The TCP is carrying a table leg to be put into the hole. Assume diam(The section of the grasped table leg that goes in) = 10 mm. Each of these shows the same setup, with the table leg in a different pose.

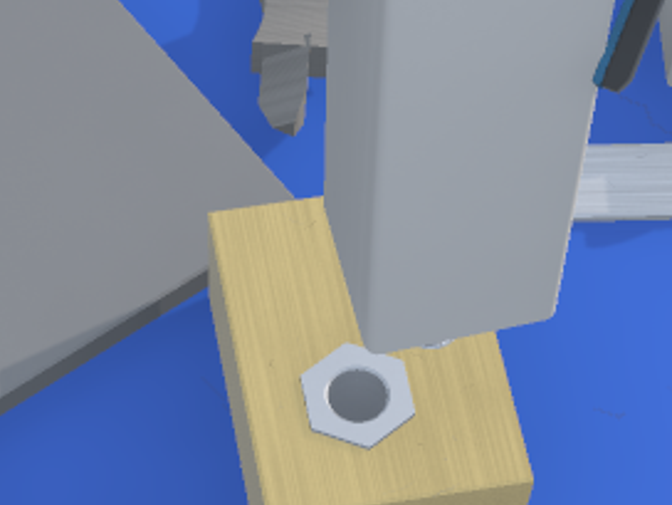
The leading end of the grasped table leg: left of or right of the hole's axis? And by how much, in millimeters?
Right, 11 mm
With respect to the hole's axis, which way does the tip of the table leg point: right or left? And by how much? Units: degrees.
Right, 2 degrees
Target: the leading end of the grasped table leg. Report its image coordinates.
(430, 325)
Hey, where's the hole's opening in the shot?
(357, 394)
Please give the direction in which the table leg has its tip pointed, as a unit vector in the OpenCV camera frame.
[0.06, 0.45, 0.89]

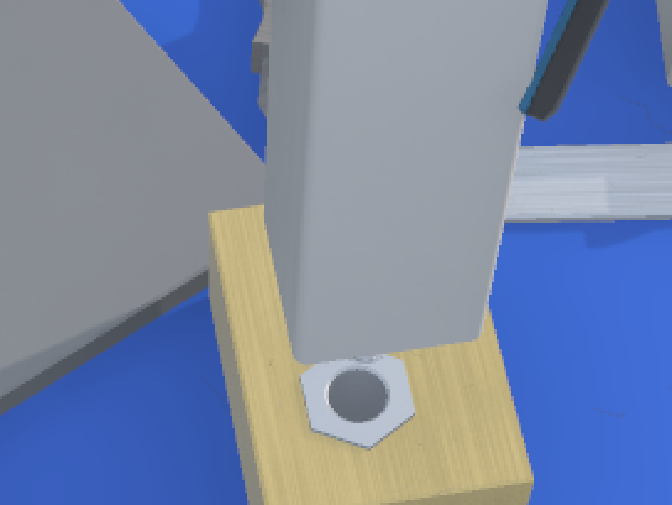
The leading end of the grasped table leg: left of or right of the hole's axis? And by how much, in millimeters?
0 mm
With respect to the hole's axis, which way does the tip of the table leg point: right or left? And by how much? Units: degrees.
0 degrees
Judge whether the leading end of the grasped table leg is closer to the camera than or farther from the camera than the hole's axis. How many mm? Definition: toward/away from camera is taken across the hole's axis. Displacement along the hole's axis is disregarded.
0 mm
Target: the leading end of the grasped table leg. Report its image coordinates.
(363, 340)
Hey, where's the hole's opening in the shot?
(357, 394)
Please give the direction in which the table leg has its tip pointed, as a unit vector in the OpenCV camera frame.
[0.02, 0.45, 0.89]

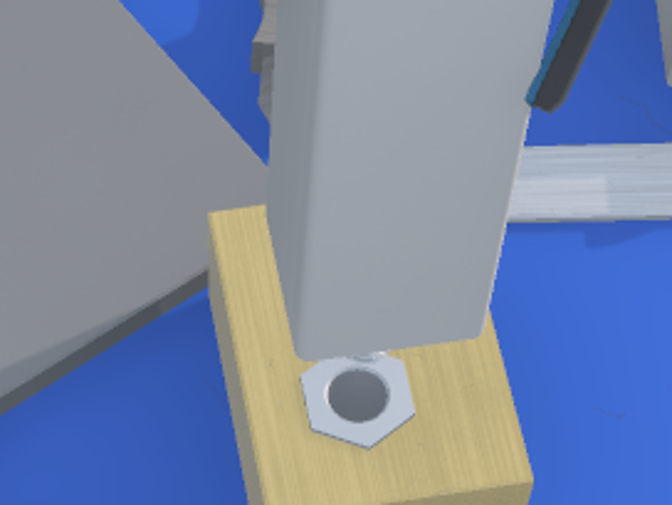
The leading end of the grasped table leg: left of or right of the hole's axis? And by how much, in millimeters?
0 mm
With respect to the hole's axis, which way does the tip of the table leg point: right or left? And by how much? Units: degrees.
0 degrees
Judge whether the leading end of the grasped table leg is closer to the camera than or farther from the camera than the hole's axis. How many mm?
0 mm
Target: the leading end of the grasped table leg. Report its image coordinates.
(364, 340)
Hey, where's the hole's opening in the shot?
(357, 394)
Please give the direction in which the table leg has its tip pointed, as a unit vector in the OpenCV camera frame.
[0.01, 0.47, 0.88]

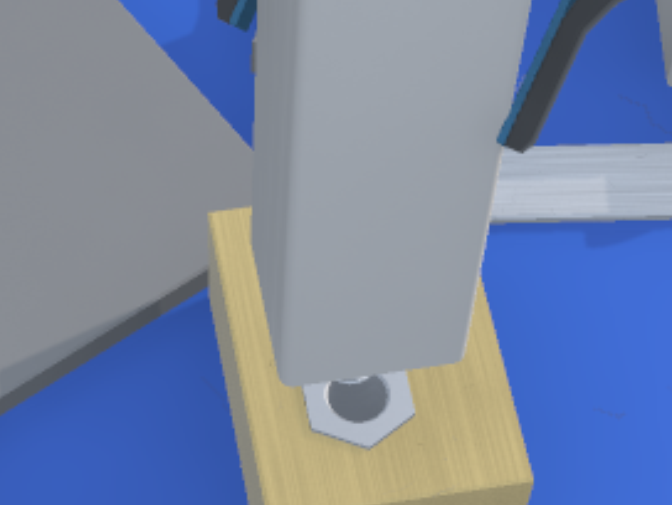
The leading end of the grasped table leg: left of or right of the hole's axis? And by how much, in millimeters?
Left, 2 mm
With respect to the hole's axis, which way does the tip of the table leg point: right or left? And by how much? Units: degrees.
0 degrees
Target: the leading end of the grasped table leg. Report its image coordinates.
(349, 360)
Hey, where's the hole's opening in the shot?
(357, 394)
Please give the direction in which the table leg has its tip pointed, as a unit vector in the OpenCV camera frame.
[0.02, 0.45, 0.89]

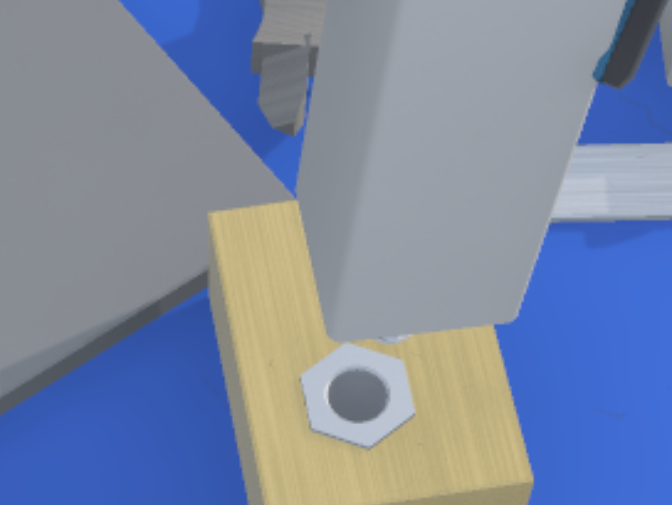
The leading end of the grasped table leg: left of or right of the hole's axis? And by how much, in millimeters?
Right, 4 mm
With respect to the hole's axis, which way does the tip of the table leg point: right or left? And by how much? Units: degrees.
Left, 4 degrees
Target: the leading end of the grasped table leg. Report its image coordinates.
(387, 319)
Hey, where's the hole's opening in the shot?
(357, 394)
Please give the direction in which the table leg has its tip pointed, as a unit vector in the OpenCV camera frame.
[-0.04, 0.45, 0.89]

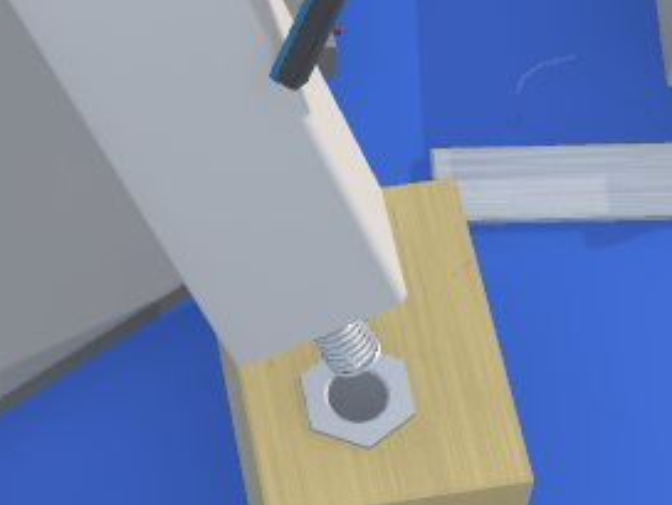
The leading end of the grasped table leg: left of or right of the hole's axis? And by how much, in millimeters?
Left, 1 mm
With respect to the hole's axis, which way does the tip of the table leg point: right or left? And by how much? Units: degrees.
Right, 25 degrees
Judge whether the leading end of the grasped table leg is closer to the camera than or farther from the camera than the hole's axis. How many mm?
Farther, 2 mm
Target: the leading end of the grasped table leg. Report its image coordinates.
(355, 356)
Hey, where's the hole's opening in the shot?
(357, 394)
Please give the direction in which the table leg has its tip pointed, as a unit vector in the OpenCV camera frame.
[0.42, 0.60, 0.68]

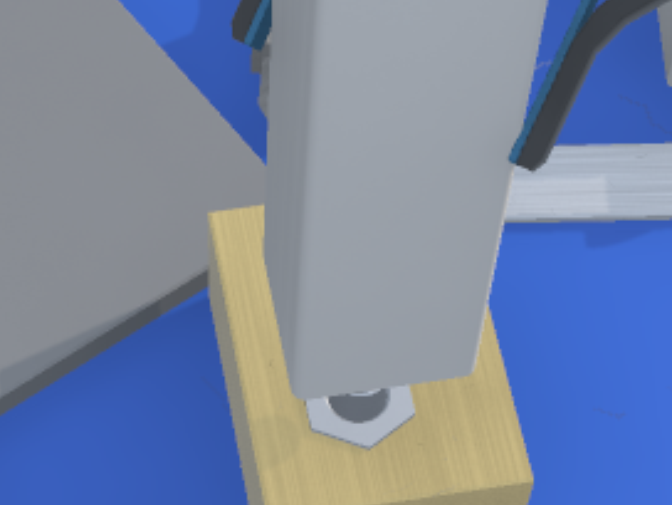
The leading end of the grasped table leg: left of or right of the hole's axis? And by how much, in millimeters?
0 mm
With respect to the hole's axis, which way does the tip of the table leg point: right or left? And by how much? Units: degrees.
0 degrees
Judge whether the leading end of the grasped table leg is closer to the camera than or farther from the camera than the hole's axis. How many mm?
0 mm
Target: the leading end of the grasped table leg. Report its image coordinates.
(360, 373)
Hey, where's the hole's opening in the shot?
(357, 394)
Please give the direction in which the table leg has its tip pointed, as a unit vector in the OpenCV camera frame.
[0.02, 0.45, 0.89]

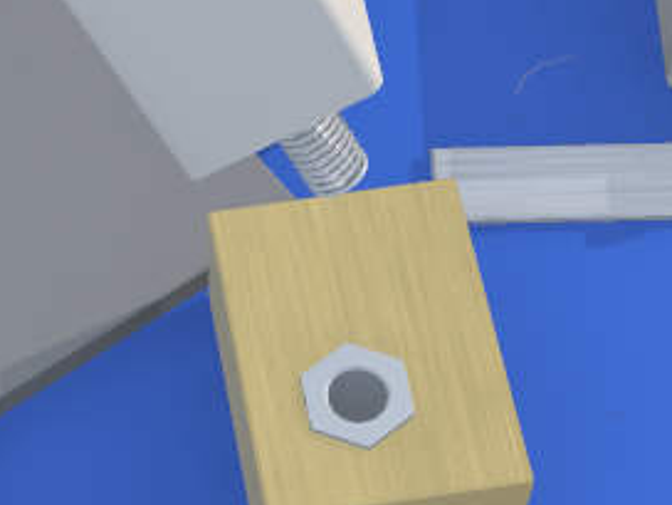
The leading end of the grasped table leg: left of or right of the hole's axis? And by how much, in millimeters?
Left, 6 mm
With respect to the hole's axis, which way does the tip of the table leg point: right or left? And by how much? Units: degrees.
Right, 30 degrees
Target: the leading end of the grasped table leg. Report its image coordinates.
(339, 174)
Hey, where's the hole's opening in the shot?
(357, 394)
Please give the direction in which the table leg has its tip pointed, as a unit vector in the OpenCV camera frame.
[0.49, 0.58, 0.65]
